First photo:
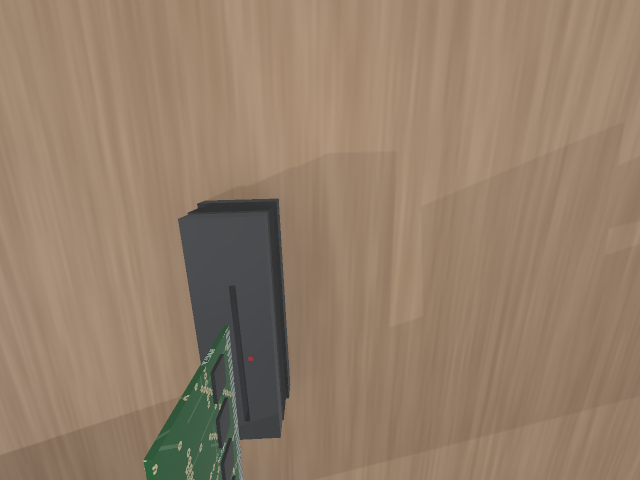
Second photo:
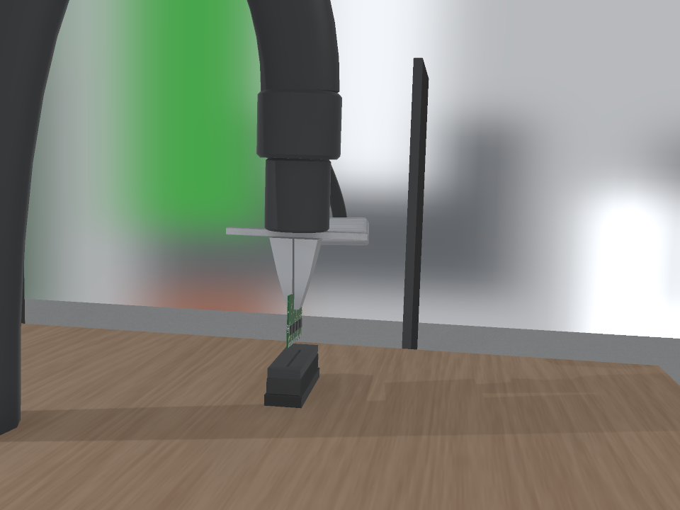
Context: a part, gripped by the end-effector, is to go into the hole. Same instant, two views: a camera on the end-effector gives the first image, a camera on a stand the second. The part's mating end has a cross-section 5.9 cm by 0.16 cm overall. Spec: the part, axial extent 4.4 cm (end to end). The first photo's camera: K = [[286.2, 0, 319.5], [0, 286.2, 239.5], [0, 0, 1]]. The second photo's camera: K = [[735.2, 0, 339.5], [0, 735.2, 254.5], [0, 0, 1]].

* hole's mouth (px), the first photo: (240, 358)
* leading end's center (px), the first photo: (234, 406)
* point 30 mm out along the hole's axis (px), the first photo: (215, 430)
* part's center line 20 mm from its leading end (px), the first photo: (214, 465)
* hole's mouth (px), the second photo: (294, 357)
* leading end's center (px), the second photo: (294, 342)
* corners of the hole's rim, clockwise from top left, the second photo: (298, 350), (301, 350), (288, 366), (286, 366)
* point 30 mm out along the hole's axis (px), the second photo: (294, 324)
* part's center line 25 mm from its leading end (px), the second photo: (294, 313)
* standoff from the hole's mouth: 15.6 mm
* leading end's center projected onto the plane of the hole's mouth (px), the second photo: (293, 359)
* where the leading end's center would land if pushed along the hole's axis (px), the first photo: (244, 373)
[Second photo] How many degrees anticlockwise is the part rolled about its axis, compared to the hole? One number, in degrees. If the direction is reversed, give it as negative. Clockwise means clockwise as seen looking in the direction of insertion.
0
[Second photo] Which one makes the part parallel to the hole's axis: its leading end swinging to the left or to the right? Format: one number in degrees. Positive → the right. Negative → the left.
0
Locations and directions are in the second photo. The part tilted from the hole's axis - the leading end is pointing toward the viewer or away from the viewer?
toward
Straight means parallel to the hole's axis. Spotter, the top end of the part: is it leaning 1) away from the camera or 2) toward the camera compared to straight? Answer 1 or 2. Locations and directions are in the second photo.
1
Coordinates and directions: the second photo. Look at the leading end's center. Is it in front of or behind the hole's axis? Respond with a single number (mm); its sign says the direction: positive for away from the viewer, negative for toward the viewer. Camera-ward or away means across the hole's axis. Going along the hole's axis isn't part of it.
-6.7
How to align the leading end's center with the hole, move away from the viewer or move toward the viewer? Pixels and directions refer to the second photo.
away
